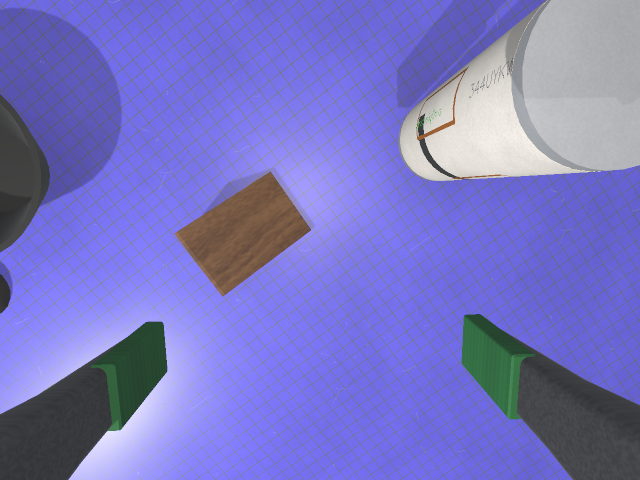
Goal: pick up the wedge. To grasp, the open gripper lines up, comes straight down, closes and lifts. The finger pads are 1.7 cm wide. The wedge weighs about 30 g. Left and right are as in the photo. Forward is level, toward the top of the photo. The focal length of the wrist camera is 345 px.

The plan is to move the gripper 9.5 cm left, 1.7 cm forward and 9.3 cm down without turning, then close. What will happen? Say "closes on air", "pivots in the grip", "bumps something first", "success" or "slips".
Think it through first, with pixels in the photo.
Open fingertips: [72, 253] and [248, 250]
Their height above the table: 1.8 cm
Way in: a finger hits the wedge at [249, 265].
Answer: bumps something first

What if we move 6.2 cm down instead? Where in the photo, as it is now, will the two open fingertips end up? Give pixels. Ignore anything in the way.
[213, 295] and [413, 290]

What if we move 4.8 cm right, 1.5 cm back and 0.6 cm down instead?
[299, 375] and [573, 368]

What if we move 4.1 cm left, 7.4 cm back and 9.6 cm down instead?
[171, 388] and [333, 383]
